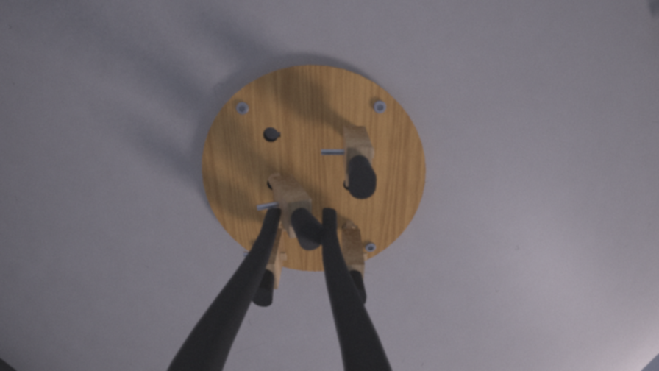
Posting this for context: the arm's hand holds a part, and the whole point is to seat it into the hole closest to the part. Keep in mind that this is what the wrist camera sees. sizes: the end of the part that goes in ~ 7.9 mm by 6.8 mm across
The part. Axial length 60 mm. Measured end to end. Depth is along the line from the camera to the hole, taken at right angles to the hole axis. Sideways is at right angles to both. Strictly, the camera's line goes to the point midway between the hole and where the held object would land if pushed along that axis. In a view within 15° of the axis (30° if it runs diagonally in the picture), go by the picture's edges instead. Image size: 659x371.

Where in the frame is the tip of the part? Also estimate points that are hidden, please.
(274, 178)
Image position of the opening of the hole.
(274, 184)
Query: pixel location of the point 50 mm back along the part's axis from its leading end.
(303, 222)
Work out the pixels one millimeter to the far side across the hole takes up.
1.7
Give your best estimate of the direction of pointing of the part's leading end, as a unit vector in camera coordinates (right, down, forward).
[-0.36, -0.35, 0.86]
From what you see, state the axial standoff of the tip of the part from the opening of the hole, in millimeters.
1 mm
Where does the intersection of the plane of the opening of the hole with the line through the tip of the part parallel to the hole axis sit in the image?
(274, 177)
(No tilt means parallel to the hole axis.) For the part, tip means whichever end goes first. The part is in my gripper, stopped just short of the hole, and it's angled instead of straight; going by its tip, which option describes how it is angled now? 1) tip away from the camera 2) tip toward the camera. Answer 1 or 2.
1
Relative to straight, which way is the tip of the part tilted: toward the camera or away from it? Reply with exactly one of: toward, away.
away
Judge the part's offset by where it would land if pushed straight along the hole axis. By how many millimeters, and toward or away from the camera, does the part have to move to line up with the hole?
4 mm away from the camera.
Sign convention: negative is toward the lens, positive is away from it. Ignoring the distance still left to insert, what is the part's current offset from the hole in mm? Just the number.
-4
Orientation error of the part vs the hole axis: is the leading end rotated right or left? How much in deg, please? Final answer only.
Left, 18 degrees
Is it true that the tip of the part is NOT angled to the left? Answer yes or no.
no
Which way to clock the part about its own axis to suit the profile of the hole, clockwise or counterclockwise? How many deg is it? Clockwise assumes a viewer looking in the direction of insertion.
0 degrees
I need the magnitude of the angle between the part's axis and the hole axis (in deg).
22 degrees
